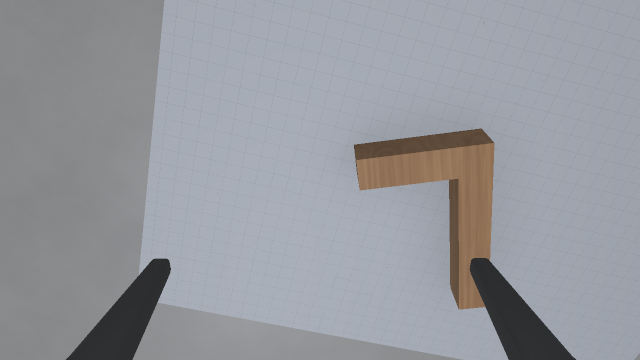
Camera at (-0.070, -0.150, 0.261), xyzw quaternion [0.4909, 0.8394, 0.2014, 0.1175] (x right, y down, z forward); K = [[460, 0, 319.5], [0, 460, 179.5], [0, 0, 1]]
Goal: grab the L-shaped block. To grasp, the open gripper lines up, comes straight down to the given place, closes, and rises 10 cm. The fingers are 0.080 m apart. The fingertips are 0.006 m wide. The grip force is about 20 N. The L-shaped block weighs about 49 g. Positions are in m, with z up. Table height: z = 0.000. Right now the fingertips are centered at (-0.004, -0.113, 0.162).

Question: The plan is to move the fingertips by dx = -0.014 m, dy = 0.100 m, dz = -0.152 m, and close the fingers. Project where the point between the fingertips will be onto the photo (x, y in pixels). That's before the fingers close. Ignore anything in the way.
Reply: (477, 157)

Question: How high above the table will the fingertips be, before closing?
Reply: 0.011 m

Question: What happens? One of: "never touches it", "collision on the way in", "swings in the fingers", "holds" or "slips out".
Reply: collision on the way in

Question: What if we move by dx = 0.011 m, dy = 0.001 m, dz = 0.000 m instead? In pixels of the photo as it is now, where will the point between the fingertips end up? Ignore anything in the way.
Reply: (302, 294)

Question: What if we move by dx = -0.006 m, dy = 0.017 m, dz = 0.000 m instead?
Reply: (386, 273)
